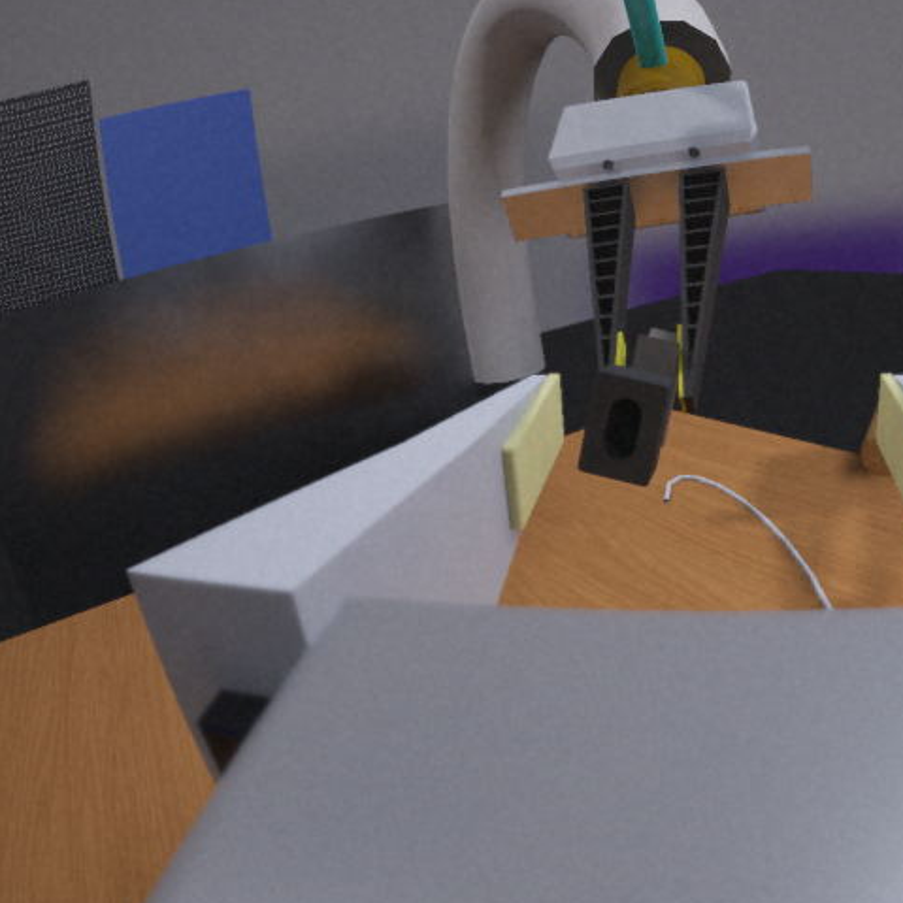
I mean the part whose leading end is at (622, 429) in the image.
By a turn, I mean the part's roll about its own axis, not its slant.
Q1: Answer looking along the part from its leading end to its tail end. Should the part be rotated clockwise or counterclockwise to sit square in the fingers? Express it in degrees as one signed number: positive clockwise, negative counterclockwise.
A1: -20
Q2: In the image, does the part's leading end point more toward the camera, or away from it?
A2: toward
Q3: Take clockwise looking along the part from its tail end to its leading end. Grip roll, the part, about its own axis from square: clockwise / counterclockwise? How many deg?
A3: counterclockwise, 20°
